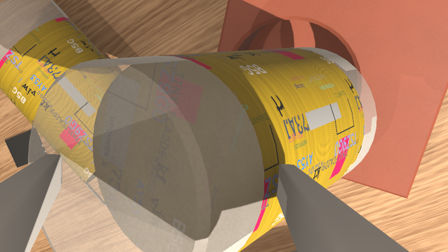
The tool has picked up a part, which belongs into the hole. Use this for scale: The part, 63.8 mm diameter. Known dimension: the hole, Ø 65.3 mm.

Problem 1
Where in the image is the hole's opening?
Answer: (289, 83)
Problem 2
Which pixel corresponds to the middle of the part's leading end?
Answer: (307, 114)
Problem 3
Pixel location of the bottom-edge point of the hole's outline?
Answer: (286, 143)
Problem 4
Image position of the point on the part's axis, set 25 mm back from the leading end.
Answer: (285, 122)
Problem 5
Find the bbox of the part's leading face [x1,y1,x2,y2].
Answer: [252, 51, 372, 176]
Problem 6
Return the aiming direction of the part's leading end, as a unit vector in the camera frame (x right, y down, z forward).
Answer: [0.60, -0.10, 0.79]
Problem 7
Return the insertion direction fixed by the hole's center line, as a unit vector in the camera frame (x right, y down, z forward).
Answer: [0.35, -0.22, 0.91]
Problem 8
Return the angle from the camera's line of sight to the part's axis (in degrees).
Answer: 24
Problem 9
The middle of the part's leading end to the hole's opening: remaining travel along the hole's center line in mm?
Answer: Can't tell exactly when looking along the axis: roughly 3 to 29 mm. A look from the side would settle it.
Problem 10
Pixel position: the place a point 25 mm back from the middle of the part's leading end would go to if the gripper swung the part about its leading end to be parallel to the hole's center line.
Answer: (302, 129)
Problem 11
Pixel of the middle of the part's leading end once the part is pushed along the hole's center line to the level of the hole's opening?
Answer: (311, 104)
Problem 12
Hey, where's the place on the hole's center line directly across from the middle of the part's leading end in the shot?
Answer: (284, 91)
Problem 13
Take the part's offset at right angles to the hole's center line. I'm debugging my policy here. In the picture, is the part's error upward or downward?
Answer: Downward
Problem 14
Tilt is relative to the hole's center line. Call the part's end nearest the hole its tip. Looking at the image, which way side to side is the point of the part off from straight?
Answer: Right
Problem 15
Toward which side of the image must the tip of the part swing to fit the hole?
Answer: Left
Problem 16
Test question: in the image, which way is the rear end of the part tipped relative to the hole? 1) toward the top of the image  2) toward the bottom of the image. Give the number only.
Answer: 1
